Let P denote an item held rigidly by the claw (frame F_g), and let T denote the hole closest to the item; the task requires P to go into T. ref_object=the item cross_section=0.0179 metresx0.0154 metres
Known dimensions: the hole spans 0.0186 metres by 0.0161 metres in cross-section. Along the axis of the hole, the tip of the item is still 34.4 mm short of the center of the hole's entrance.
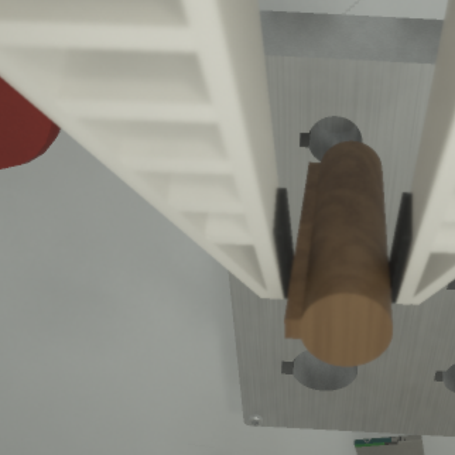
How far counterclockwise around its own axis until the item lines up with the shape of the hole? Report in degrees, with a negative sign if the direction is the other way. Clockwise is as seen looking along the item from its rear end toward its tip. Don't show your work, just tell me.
-1.0

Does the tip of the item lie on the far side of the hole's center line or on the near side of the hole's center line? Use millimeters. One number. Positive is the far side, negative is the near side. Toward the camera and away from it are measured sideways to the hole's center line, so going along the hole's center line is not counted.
-12

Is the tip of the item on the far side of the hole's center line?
No

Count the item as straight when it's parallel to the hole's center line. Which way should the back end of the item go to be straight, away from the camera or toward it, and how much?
Away from the camera, 7.5 degrees.

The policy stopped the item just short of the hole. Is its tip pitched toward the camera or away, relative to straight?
Its tip is pitched away from the camera.

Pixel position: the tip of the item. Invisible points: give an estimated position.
(350, 171)

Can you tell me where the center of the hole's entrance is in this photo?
(334, 141)

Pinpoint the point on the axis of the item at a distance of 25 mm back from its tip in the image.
(349, 221)

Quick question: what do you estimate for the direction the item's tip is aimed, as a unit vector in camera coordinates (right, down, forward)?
[0.04, -0.61, 0.79]

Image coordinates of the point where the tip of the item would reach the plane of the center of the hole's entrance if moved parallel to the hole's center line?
(352, 105)

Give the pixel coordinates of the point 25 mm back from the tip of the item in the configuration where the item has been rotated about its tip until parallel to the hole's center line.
(348, 234)
